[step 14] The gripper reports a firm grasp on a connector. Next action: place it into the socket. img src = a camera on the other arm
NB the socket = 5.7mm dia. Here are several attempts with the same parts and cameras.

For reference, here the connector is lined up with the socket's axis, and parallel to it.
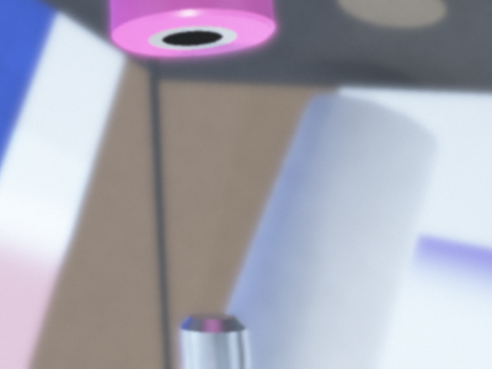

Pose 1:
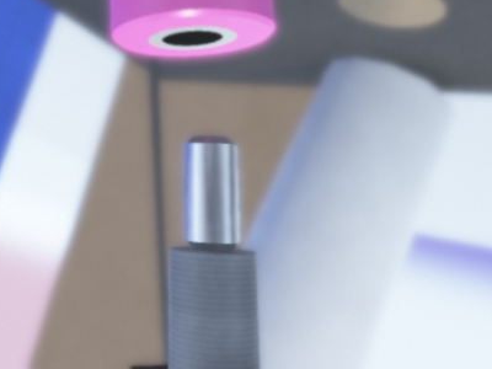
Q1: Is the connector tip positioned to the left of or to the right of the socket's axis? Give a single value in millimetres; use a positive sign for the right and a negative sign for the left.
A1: 1.1
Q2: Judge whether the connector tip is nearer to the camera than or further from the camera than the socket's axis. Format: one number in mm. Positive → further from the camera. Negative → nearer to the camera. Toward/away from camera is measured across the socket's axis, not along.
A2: 10.5

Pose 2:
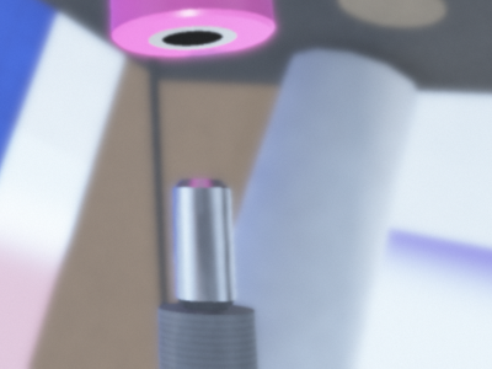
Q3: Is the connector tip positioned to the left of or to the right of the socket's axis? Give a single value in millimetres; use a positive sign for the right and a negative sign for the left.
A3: -0.1
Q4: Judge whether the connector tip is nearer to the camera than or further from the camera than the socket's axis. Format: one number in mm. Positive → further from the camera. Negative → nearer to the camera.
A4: 5.1

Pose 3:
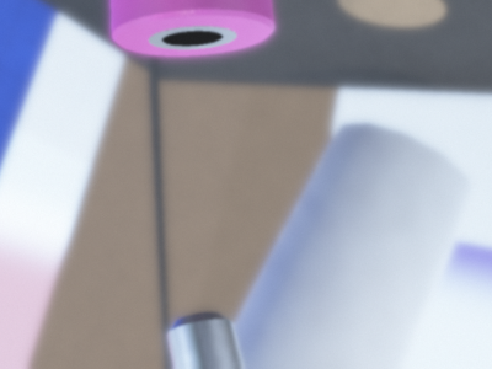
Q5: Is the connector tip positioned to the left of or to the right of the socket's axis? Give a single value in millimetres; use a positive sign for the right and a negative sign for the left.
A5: -1.2
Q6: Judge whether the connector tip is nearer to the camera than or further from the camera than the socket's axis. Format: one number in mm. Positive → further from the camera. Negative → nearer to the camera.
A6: -0.3
